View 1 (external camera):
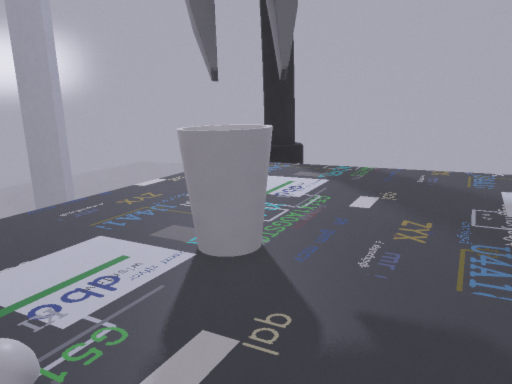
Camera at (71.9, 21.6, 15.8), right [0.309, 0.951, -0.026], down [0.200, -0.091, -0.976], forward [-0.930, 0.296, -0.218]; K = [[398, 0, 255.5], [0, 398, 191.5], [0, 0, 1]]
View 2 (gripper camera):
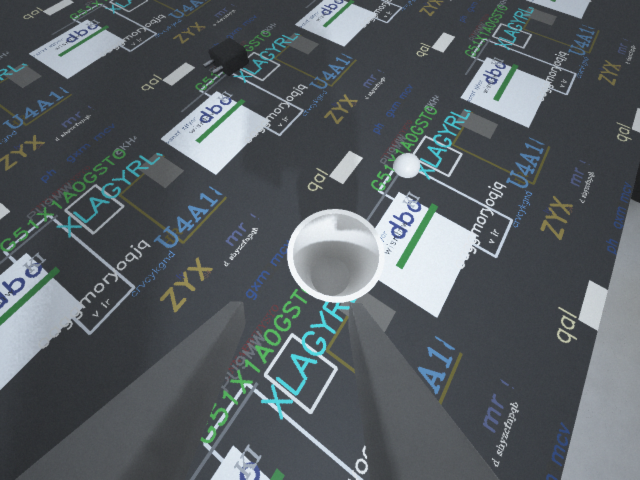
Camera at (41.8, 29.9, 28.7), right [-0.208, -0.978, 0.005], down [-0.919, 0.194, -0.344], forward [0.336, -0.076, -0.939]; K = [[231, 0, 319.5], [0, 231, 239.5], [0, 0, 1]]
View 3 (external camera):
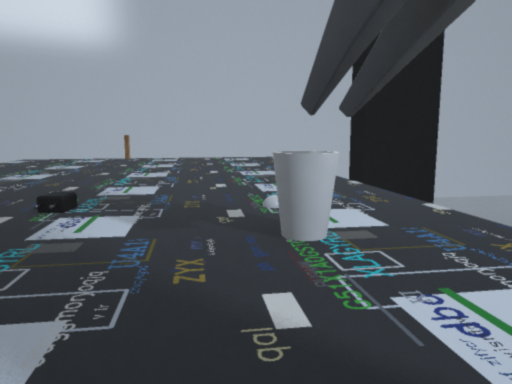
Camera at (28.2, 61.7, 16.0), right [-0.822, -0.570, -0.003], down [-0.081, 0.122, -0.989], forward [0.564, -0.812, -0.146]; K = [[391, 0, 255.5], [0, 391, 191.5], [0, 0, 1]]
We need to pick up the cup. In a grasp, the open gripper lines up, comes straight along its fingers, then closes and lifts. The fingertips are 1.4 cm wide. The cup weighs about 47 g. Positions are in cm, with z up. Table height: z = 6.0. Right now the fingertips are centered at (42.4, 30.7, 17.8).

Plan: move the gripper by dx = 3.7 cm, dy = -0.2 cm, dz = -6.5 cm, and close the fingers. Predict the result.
A finger hits the cup on the way in.

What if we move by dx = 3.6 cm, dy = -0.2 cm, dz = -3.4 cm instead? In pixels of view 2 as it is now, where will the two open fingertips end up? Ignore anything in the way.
(257, 257) and (331, 258)

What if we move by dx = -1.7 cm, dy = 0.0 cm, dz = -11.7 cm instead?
(285, 338) and (337, 339)

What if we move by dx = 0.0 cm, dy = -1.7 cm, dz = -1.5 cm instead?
(286, 306) and (377, 307)

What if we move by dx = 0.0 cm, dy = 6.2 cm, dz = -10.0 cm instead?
(205, 334) and (262, 335)
